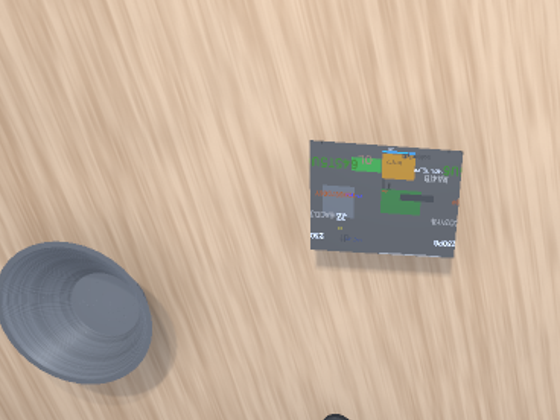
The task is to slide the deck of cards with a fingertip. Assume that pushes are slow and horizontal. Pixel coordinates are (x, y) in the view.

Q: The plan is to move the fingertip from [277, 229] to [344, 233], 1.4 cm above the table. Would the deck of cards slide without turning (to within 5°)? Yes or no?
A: No
